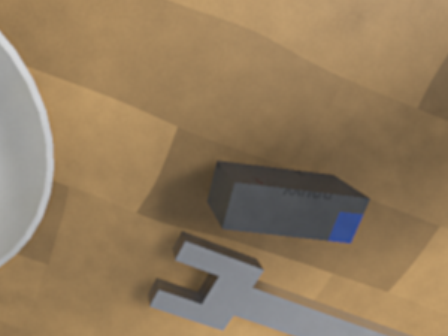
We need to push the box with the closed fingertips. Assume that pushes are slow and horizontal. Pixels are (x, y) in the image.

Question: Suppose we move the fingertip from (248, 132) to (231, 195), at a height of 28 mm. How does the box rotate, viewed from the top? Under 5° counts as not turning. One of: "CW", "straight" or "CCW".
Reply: CCW
